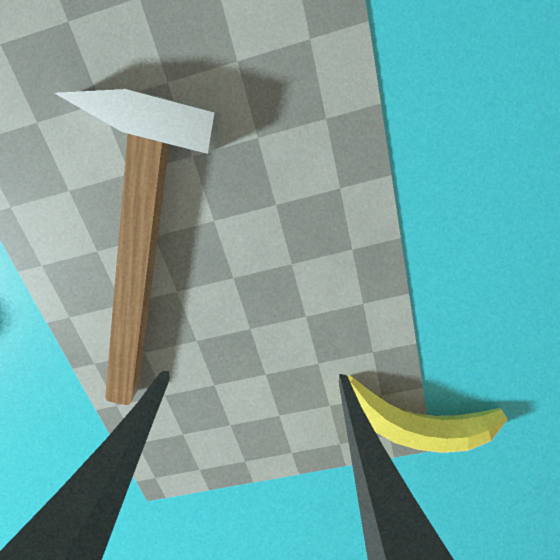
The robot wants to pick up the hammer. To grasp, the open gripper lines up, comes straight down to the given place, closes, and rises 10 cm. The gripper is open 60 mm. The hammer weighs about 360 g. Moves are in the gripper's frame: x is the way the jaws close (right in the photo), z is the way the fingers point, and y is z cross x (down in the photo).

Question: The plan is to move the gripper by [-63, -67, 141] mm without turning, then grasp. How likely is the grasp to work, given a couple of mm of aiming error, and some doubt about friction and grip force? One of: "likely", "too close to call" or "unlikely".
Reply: too close to call

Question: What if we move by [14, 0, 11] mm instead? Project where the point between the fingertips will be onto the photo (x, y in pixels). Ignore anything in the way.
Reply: [293, 358]

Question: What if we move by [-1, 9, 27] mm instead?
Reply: [257, 354]
